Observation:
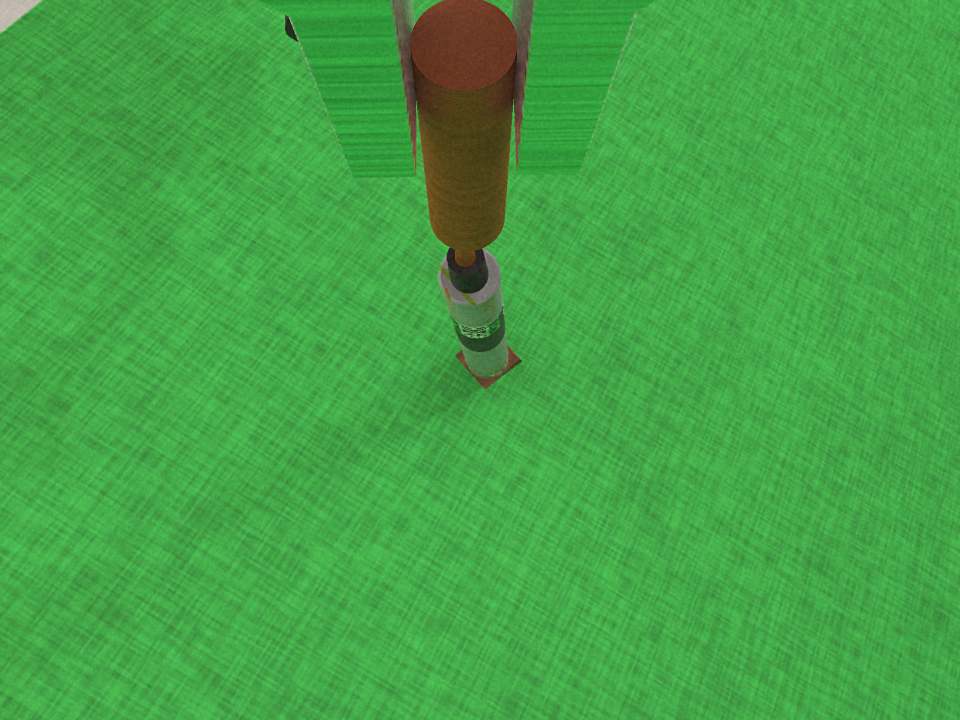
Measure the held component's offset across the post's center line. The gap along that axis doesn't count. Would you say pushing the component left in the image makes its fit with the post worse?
No

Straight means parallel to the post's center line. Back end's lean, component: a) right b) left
a

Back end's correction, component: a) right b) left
b

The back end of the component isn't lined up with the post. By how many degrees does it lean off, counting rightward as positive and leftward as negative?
+3.9°

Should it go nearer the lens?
No

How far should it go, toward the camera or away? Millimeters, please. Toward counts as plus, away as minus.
-1.1 mm

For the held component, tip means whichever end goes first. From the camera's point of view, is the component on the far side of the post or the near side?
The near side

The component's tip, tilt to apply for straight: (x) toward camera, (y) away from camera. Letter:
y
